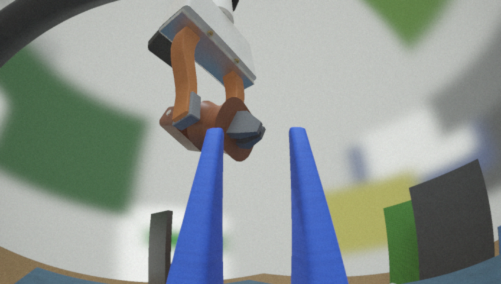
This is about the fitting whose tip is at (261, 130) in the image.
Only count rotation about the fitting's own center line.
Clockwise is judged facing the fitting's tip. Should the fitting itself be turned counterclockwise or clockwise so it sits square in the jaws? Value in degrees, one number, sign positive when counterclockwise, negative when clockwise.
+14
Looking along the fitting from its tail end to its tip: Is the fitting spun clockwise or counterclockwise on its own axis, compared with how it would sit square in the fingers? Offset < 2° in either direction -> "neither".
counterclockwise
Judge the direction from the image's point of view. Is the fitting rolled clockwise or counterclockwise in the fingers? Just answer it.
clockwise
